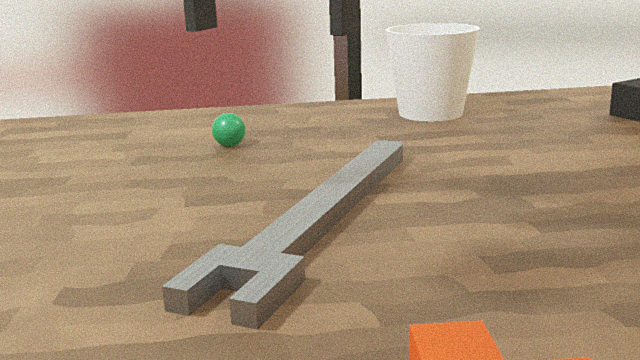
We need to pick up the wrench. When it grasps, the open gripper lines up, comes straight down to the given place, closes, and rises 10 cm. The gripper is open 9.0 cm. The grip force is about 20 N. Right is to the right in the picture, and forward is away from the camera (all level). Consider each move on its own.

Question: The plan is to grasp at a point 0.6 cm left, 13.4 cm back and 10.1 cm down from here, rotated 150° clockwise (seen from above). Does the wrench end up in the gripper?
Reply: No.

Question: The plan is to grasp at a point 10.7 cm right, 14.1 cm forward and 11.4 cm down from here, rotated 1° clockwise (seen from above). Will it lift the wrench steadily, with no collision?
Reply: No

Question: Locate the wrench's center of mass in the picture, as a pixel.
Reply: (315, 214)

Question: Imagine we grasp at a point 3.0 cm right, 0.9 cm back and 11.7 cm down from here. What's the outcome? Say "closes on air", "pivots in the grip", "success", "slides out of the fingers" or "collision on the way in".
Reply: success

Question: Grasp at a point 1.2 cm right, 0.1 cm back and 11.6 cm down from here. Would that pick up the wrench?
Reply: Yes.

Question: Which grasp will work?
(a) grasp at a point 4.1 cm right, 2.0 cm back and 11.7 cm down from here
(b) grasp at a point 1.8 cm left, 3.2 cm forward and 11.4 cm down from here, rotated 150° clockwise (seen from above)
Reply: (a)

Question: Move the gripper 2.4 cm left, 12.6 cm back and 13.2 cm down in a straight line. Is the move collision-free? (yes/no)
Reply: no

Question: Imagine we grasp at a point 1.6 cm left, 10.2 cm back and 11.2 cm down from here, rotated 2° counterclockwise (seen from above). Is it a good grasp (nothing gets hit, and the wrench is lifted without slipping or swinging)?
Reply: No.

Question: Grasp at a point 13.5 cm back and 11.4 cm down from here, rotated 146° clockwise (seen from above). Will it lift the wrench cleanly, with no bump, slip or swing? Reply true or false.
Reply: false
